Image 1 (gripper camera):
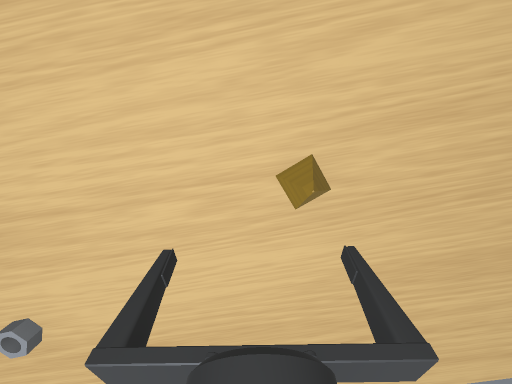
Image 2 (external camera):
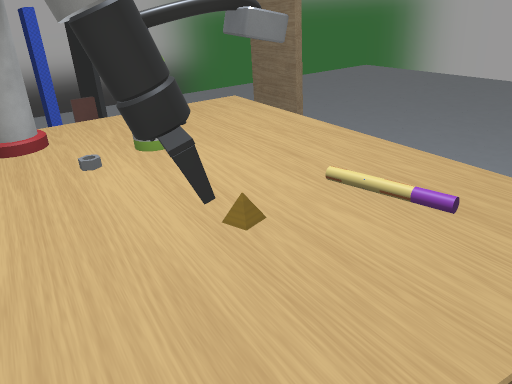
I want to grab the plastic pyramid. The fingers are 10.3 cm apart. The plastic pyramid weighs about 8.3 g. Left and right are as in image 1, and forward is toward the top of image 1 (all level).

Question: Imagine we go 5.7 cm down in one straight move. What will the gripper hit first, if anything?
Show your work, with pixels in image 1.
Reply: Path of the gripper's tip: (258, 253) to (257, 219)
Height above the table: 3.7 cm to -2.0 cm
After 3.5 cm, a finger hits the table at (192, 236).
Answer: The table
